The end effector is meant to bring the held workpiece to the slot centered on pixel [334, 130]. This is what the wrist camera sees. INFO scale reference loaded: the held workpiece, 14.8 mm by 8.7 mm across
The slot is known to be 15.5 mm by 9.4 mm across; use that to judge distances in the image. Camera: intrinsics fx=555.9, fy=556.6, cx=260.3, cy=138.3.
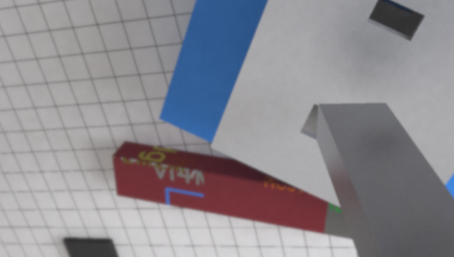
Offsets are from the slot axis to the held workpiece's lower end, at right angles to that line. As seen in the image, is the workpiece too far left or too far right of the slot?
Too far right
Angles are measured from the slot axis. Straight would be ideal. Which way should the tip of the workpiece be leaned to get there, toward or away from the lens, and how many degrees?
Toward the lens, 7°
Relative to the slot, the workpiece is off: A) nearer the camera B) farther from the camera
A
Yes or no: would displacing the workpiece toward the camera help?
No
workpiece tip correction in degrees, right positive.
17
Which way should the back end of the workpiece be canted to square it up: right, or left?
It should be canted left.
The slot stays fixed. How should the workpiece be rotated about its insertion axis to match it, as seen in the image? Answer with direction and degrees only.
clockwise 21 degrees
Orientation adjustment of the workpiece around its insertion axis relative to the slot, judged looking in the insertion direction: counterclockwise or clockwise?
clockwise
